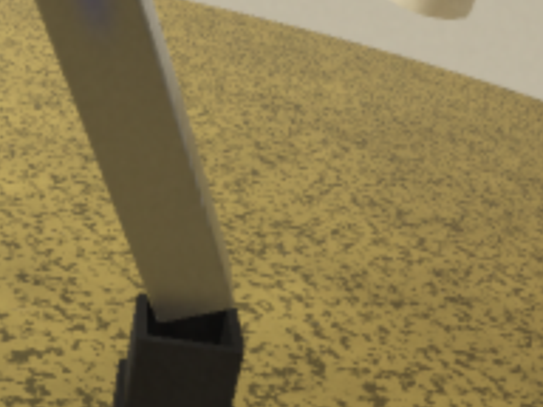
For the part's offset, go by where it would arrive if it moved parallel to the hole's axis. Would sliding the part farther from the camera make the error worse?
Yes
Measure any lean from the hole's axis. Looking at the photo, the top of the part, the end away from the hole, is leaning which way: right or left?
left
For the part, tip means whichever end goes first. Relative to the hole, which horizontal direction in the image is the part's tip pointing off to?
Right
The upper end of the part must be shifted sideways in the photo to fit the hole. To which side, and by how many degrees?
Right, 21°
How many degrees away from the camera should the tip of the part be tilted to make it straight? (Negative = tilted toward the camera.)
-22°
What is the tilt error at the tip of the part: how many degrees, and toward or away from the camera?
22° away from the camera
